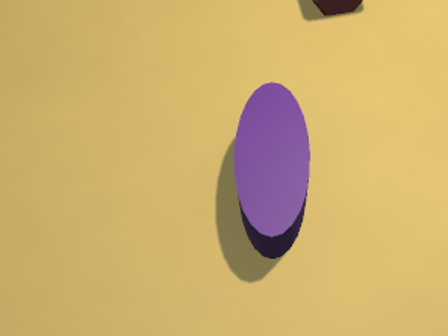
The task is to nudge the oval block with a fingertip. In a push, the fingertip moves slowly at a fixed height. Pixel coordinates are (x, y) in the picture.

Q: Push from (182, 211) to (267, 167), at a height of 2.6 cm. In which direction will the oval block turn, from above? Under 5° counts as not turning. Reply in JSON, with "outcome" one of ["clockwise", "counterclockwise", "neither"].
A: {"outcome": "neither"}
